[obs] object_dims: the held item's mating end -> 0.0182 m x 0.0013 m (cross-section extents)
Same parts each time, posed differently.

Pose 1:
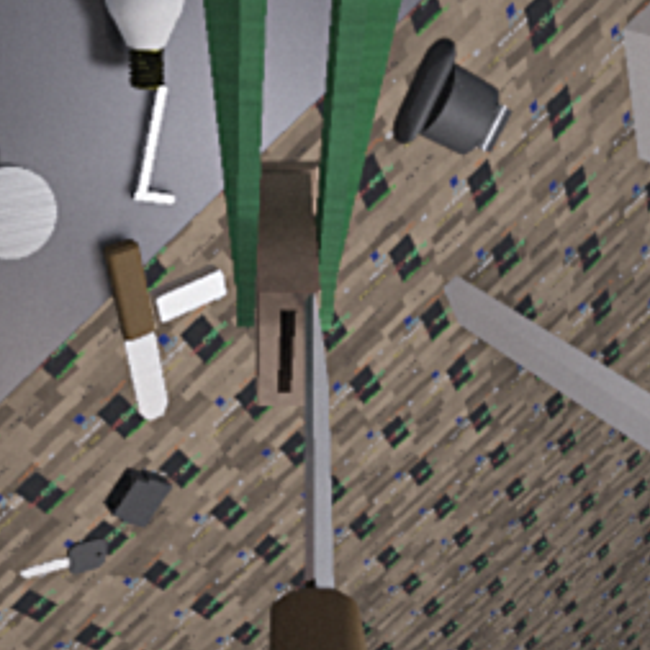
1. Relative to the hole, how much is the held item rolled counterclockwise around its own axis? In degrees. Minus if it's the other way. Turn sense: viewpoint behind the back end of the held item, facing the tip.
12
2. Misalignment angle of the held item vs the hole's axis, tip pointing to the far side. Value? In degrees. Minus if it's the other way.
1
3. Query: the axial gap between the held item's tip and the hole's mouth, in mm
0.7 mm

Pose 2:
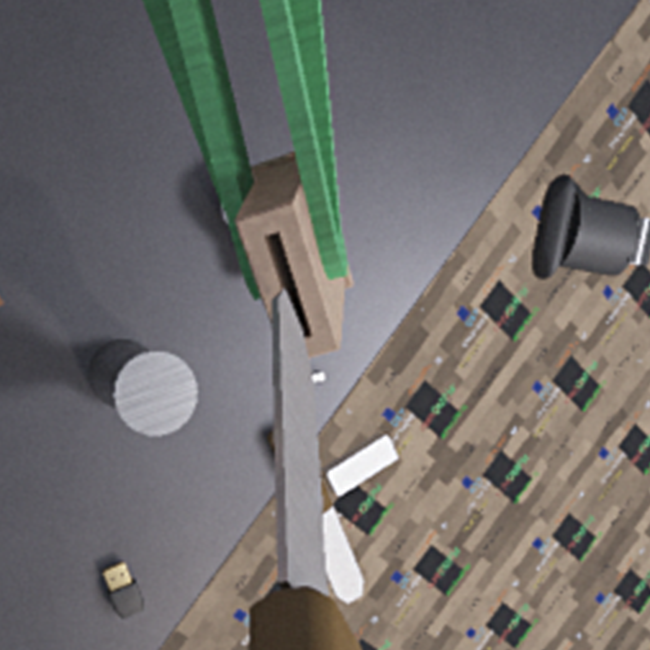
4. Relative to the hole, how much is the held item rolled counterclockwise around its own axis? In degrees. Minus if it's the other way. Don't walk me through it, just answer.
0
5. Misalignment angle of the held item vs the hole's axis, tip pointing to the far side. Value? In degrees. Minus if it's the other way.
-16
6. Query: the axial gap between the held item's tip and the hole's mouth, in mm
4.7 mm

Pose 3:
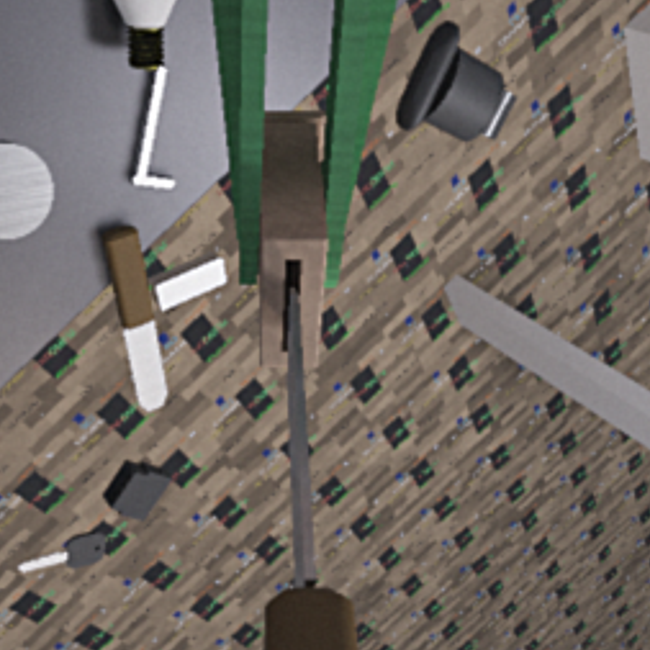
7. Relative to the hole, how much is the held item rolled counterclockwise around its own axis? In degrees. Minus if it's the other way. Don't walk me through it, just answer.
0
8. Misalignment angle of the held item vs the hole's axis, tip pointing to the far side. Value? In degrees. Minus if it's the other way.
0
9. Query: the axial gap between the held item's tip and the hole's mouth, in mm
0.6 mm

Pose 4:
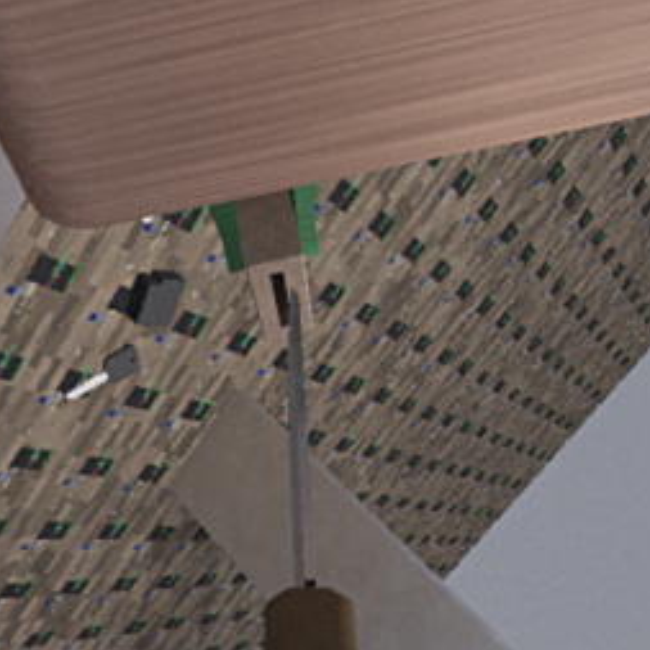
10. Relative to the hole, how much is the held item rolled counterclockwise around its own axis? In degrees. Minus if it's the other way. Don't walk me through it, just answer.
-10
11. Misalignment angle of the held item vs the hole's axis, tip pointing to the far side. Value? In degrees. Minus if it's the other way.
21
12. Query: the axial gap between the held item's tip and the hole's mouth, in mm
11.8 mm

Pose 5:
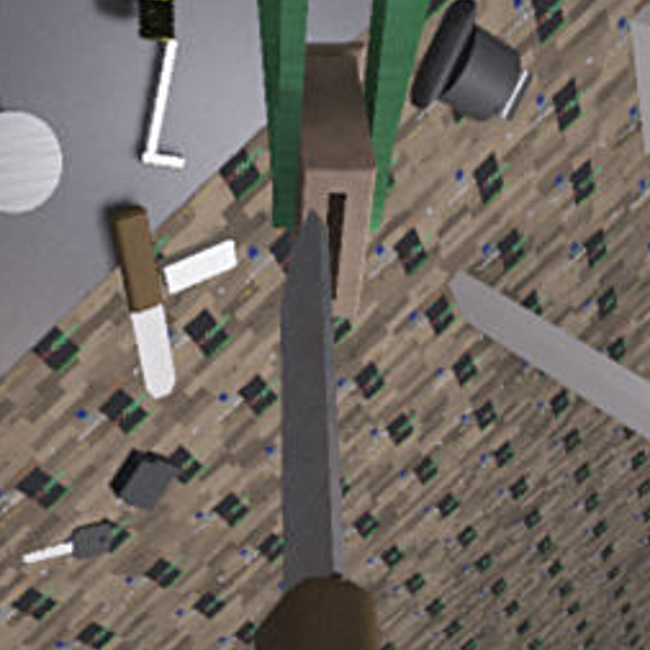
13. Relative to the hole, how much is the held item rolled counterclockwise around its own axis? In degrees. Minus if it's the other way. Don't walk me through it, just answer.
-15
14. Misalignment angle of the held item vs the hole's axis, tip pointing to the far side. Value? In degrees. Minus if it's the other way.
-10
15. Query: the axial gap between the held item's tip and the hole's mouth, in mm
1.0 mm

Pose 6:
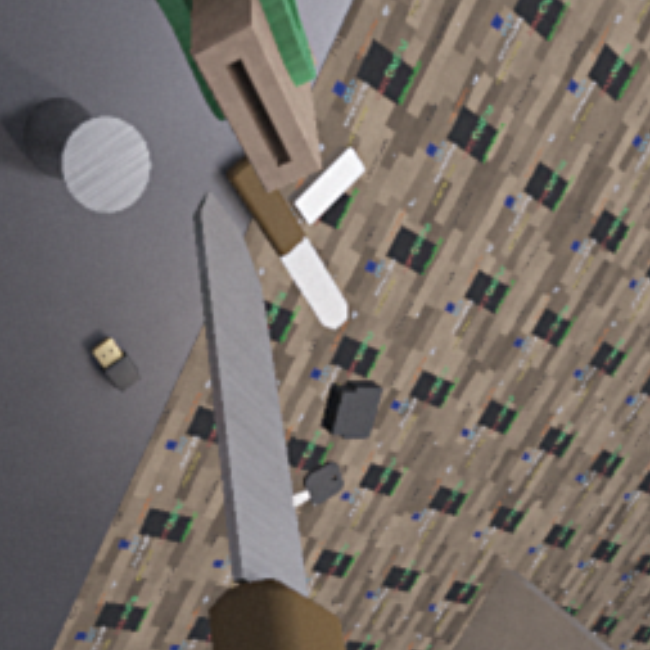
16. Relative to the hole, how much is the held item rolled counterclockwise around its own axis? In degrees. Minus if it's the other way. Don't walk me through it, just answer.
2
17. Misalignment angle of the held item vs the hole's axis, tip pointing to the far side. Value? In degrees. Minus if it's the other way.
-10
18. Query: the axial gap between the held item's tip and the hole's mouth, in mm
23.4 mm

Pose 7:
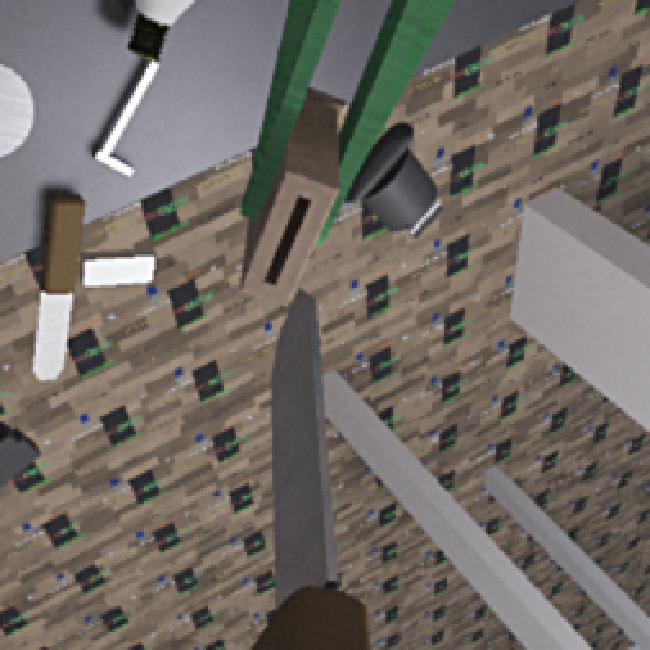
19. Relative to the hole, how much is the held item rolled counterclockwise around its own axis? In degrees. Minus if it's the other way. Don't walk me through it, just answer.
1
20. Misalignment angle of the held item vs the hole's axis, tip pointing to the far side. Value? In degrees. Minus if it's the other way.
-5
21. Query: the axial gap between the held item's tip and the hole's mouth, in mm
26.5 mm

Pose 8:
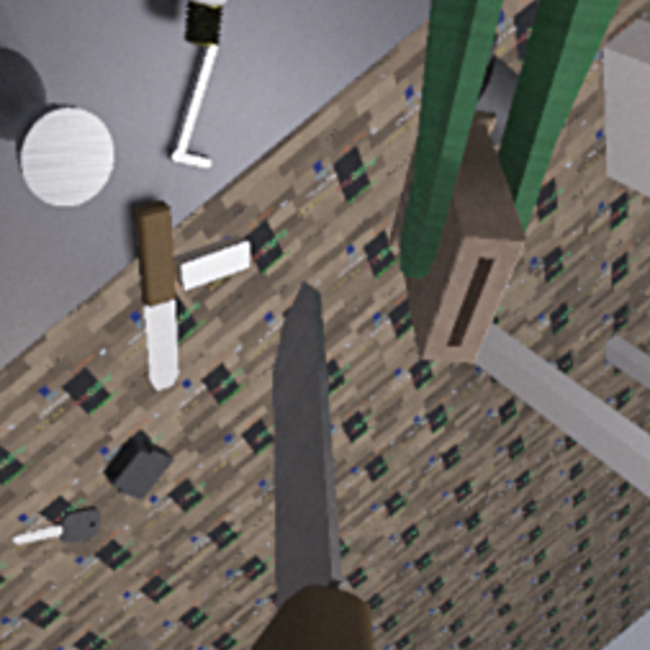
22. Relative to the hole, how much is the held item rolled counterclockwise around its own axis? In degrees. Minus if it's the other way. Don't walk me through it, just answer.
-13
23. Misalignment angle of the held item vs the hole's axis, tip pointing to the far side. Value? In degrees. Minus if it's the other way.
0
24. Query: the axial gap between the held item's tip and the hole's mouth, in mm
4.3 mm
